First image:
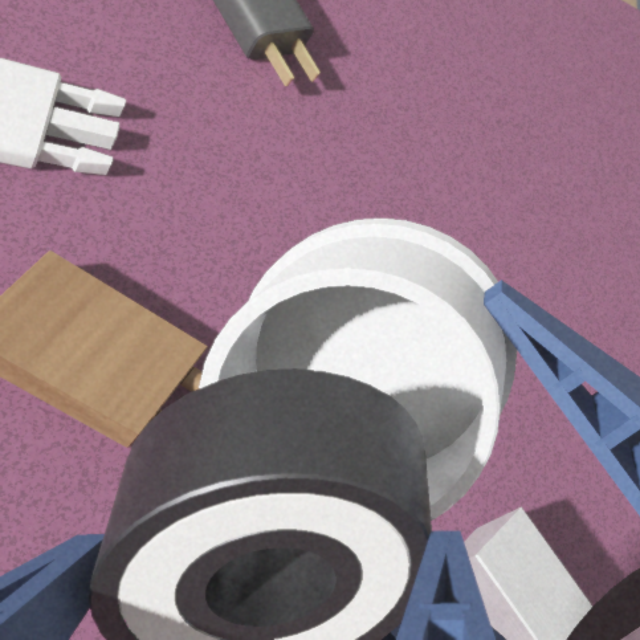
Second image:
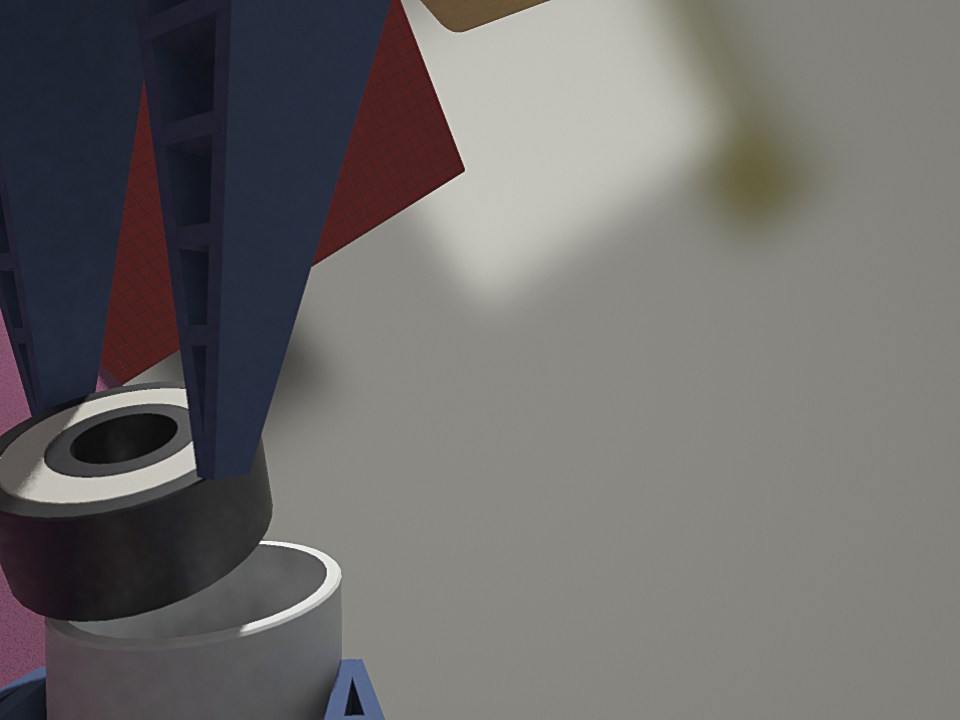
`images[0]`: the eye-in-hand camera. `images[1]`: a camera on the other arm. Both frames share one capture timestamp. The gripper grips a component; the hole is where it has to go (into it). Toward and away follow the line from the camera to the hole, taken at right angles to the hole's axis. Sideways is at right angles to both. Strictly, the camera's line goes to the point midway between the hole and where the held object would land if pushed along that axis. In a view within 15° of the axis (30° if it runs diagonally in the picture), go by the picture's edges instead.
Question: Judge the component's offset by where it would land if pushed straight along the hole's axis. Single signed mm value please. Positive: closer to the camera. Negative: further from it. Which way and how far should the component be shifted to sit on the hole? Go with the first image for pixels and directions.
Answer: 7
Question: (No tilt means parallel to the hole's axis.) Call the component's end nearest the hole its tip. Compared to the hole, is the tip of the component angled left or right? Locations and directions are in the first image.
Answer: Left.
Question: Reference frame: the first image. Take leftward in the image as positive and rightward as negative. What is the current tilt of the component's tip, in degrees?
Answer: 19.4°
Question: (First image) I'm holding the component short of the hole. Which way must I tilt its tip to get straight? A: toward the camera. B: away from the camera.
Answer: B
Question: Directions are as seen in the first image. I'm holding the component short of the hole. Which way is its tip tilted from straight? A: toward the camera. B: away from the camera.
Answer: A
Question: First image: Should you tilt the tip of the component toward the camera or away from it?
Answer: away
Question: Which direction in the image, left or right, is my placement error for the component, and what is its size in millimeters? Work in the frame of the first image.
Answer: Left, 4 mm
